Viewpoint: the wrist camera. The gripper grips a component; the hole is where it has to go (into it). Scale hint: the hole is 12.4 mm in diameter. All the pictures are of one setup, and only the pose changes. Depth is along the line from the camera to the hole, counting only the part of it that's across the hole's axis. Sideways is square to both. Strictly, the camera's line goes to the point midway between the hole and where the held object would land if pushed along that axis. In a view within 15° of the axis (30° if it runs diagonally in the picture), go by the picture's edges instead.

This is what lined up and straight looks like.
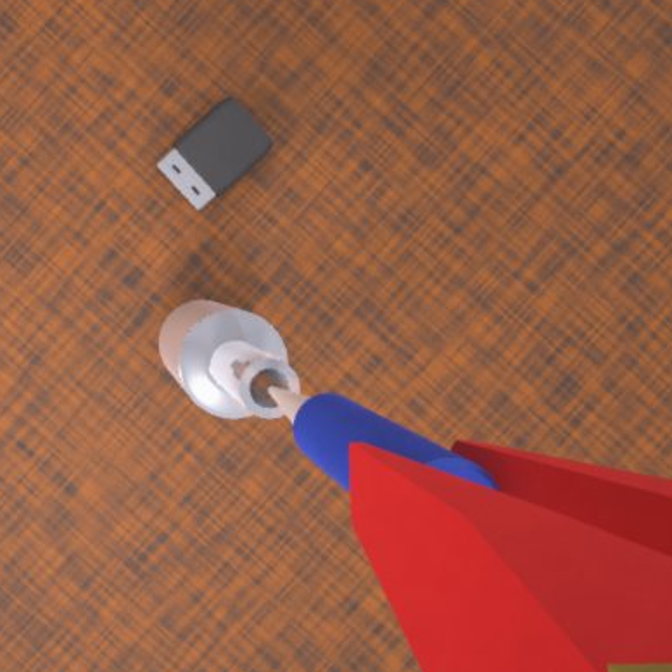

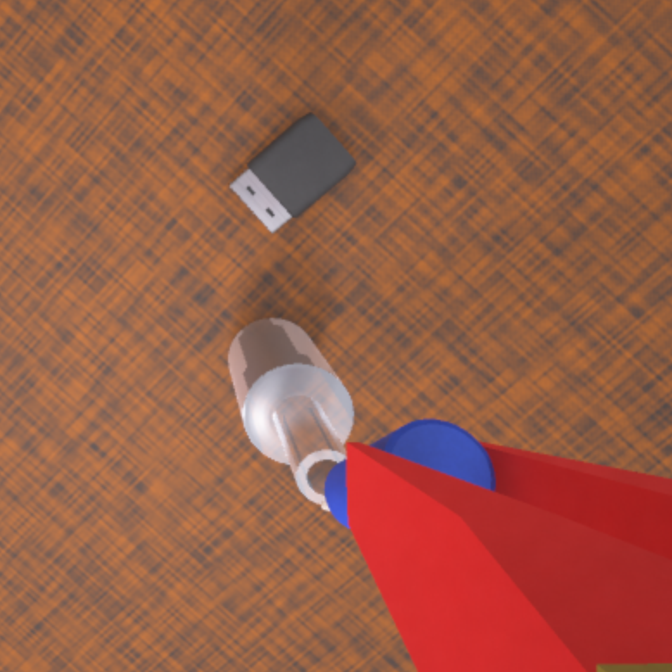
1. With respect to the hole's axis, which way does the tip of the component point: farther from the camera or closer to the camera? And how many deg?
30° farther
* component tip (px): (325, 505)
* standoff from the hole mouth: 18 mm

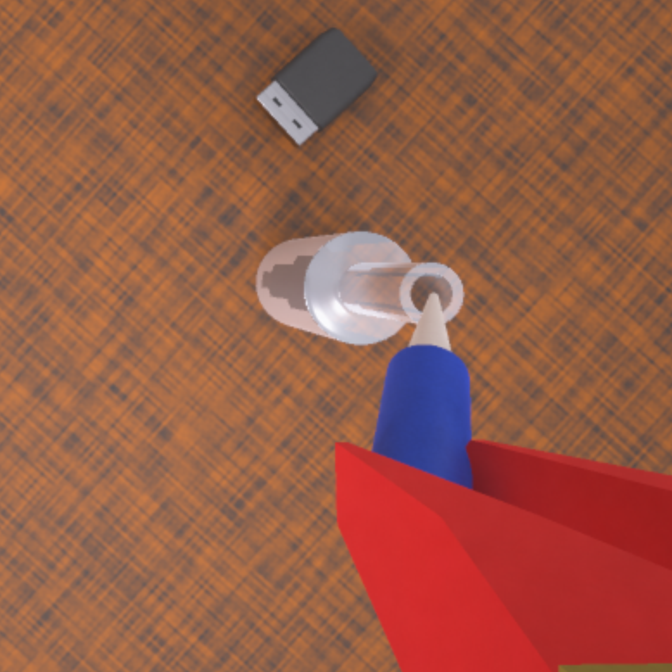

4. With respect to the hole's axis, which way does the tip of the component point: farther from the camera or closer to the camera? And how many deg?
27° farther

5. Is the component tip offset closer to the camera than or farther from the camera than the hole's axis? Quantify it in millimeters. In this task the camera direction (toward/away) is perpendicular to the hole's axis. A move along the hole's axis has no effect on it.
4 mm closer
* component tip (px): (433, 296)
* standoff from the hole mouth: 9 mm

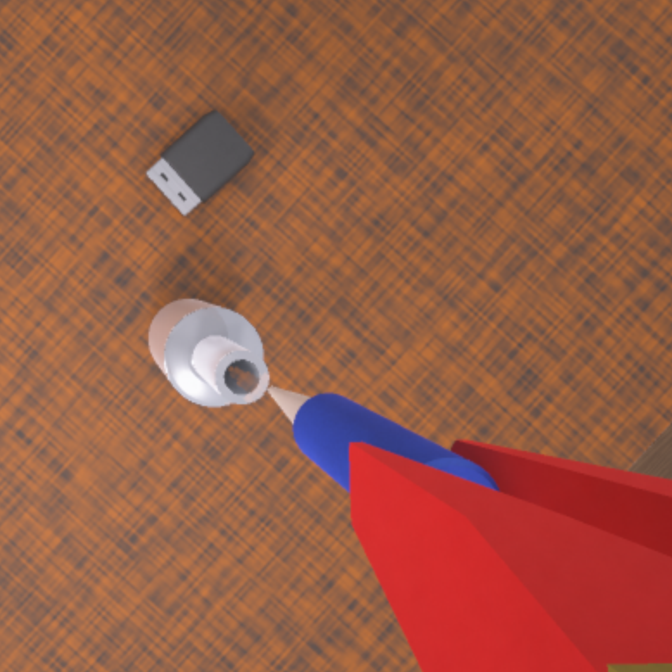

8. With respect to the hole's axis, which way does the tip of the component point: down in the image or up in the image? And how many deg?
0°

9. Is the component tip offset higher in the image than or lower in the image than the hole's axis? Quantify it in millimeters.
1 mm higher
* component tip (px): (271, 390)
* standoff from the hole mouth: 28 mm
